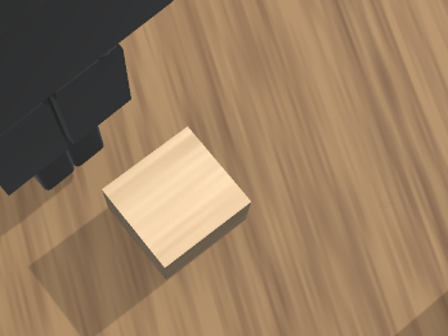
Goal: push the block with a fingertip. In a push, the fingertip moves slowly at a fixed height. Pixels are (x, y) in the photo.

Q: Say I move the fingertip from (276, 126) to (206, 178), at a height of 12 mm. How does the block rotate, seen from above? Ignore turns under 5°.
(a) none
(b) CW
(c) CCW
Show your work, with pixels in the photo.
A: In the photo, it goes mostly left.
The center of mass is at (176, 205).
The push's line passes through the center of mass.
Pushing left, through the center of mass, slides it with almost no turn.
Answer: a
